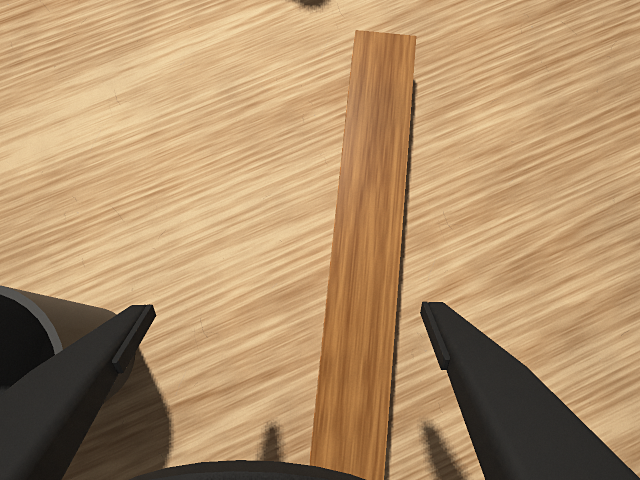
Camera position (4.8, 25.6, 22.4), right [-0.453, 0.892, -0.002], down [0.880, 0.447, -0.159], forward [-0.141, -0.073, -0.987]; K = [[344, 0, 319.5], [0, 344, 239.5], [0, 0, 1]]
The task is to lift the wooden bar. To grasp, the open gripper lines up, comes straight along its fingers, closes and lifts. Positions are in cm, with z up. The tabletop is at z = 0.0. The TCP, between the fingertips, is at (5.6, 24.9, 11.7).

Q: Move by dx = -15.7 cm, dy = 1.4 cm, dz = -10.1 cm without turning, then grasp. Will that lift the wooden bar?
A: No

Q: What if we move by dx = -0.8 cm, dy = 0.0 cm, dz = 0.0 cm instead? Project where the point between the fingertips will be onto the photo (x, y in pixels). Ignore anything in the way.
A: (299, 285)

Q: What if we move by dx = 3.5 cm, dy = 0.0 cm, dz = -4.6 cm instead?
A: (259, 380)

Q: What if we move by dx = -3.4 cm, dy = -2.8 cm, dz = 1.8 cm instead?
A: (249, 150)

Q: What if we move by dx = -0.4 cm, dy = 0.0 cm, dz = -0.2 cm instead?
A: (295, 294)
